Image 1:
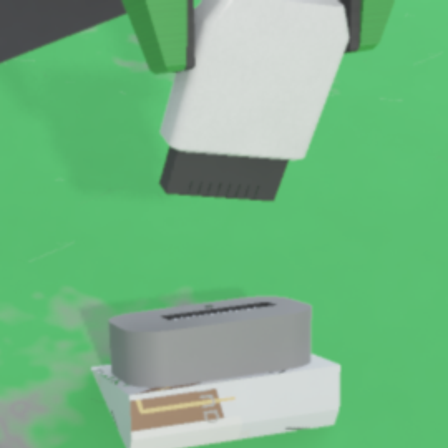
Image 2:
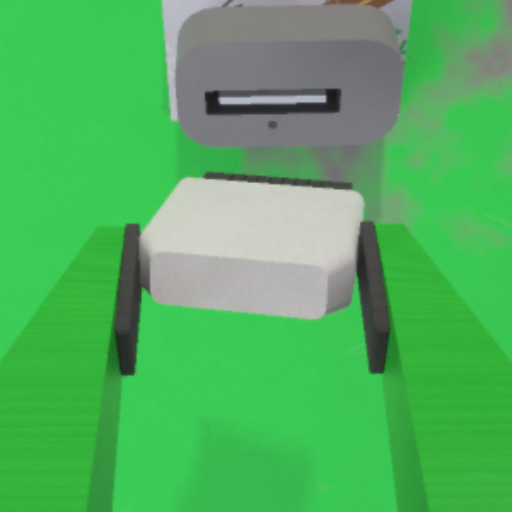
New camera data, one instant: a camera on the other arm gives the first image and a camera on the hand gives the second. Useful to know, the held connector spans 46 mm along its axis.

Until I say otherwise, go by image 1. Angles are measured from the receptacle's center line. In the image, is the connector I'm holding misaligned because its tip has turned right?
No
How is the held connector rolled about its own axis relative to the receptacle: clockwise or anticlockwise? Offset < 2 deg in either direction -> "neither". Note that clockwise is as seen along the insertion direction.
neither
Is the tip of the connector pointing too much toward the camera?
No
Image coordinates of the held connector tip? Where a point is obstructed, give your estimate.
[216, 193]
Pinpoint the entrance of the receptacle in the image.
[218, 310]
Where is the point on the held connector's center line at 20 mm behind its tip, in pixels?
[242, 112]
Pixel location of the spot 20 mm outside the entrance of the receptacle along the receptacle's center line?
[217, 230]
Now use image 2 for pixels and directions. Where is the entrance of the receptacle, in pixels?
[272, 102]
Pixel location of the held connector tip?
[277, 191]
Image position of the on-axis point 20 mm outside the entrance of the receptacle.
[276, 162]
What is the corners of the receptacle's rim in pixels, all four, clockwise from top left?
[204, 91], [341, 88], [339, 112], [205, 115]
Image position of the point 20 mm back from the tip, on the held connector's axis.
[262, 227]
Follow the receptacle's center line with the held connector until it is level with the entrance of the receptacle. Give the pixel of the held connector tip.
[272, 102]
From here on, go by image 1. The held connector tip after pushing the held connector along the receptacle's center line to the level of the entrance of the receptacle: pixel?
[218, 310]
